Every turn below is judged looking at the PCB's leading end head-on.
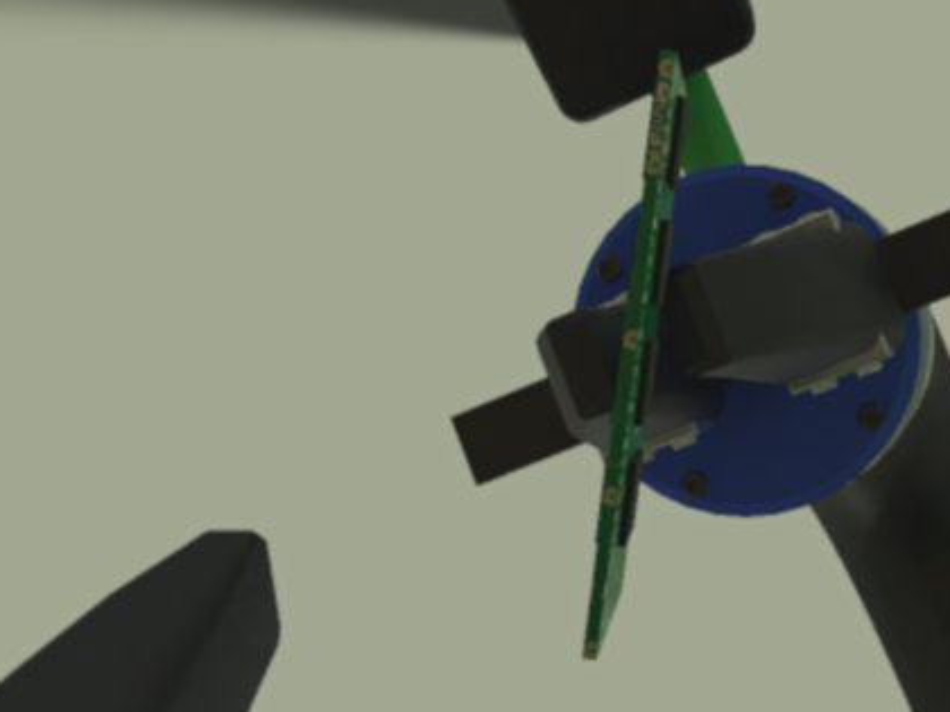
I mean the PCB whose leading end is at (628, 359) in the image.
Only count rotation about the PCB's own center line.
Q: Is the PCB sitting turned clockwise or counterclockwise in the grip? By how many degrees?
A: Clockwise, 30 degrees
